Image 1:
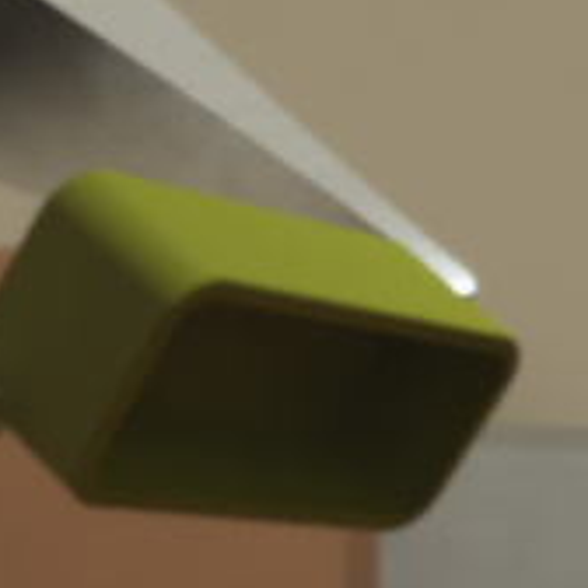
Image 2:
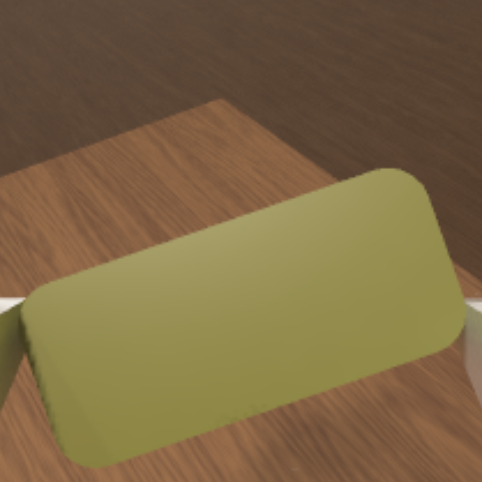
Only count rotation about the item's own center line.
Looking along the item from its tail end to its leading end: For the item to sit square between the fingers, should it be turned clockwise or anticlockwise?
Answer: clockwise
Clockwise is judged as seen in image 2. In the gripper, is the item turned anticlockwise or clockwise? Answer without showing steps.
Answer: anticlockwise
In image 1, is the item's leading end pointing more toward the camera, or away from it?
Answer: toward
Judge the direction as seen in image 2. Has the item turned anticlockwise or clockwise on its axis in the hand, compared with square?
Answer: anticlockwise
